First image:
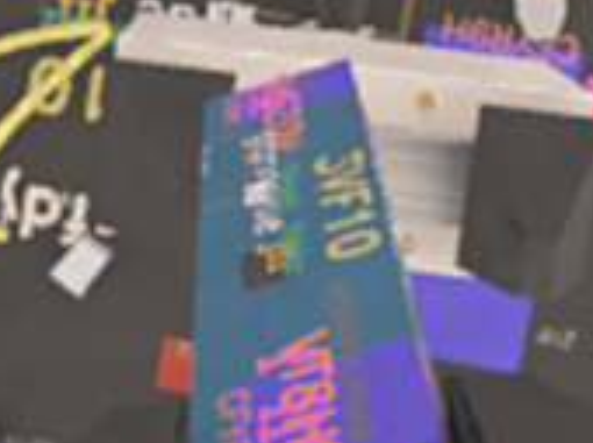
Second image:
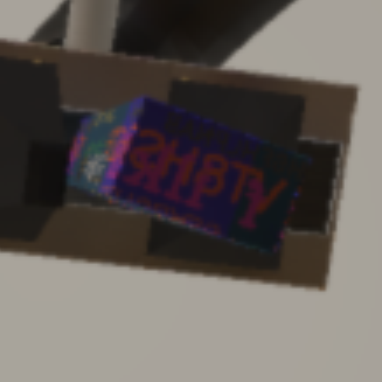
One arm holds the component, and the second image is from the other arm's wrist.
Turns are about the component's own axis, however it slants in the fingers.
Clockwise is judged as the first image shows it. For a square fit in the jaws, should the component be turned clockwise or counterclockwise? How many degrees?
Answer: clockwise, 13 degrees
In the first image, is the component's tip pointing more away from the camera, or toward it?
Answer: away
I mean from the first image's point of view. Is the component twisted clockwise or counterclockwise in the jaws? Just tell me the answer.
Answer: counterclockwise
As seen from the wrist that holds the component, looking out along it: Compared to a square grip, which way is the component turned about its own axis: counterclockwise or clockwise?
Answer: counterclockwise
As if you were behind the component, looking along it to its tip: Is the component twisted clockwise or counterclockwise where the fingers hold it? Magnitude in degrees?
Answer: counterclockwise, 13 degrees
